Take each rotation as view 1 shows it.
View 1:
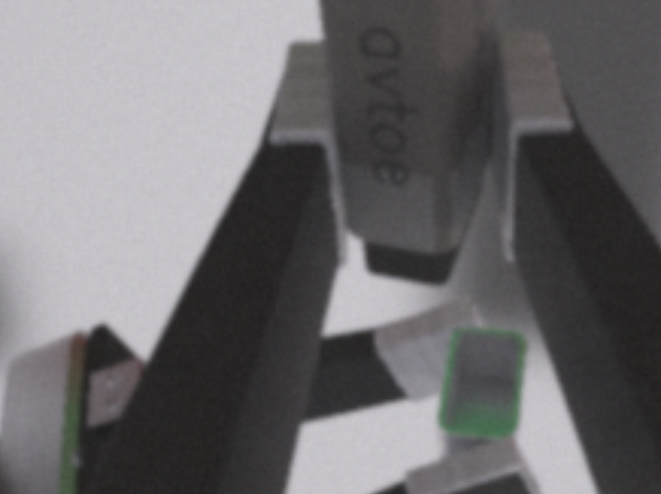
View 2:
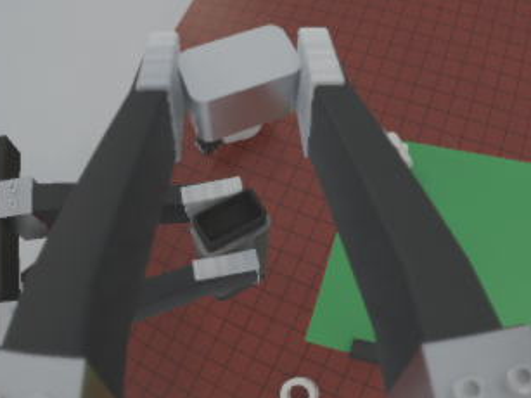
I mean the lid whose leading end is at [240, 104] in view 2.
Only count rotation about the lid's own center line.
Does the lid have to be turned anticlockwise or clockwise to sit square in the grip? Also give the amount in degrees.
Anticlockwise, 19.8 deg

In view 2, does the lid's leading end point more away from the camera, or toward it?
Away
